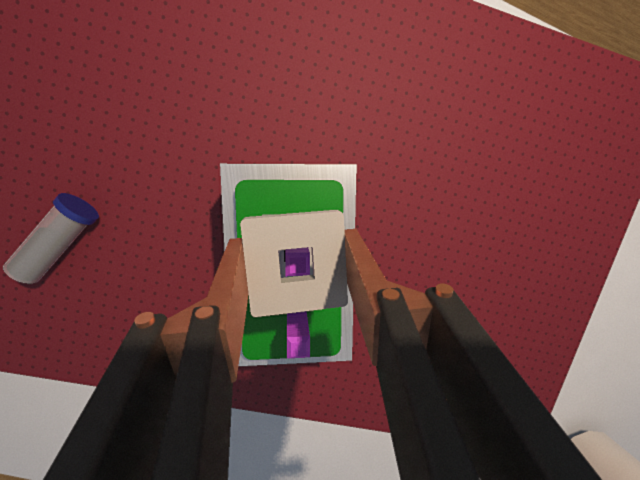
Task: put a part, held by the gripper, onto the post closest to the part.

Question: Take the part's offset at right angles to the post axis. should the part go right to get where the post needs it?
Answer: yes
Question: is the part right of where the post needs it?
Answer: no
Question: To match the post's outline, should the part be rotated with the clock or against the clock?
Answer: with
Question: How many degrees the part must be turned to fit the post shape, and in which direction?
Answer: 4° clockwise
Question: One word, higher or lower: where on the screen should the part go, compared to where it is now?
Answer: lower
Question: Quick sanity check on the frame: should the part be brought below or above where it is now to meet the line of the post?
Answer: Below
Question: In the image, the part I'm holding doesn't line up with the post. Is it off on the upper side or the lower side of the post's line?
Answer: upper
